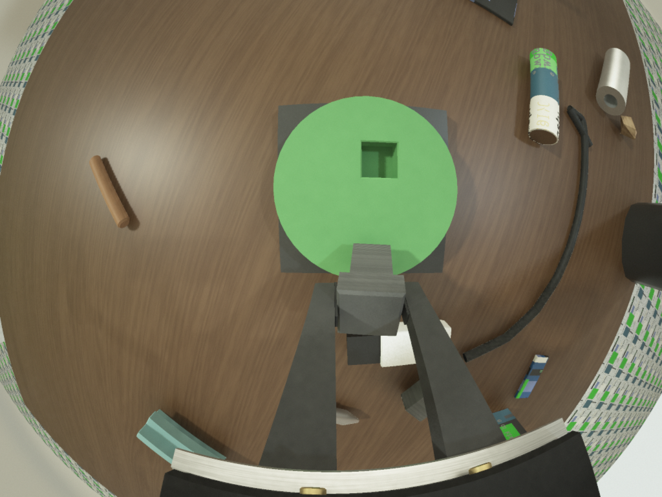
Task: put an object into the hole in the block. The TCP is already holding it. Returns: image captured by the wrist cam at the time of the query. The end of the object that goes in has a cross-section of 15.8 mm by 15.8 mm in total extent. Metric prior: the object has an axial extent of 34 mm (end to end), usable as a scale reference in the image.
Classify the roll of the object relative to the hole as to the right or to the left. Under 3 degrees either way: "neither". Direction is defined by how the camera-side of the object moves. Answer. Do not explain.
neither
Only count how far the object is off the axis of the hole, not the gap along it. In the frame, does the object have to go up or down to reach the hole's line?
It has to go up in the frame.
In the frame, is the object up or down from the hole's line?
It's down from the line in the frame.
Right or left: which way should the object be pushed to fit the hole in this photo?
It should be pushed to the right.
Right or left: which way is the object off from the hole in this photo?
It's off to the left.
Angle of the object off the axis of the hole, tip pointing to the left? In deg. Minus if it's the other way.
-6
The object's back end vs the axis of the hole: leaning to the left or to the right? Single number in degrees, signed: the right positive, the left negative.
-6
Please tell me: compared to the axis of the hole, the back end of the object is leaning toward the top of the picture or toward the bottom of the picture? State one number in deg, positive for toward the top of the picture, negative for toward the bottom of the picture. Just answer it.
-21
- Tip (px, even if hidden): (371, 258)
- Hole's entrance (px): (379, 159)
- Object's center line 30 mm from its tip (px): (369, 308)
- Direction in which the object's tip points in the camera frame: [0.14, -0.55, 0.82]
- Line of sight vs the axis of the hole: 11 degrees
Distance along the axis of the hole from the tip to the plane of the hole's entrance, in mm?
Hard to tell when looking along the axis: roughly 0 to 11 mm. A look from the side would settle it.
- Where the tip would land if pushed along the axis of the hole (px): (369, 255)
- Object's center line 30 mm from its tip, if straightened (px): (381, 281)
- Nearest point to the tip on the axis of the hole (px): (381, 158)
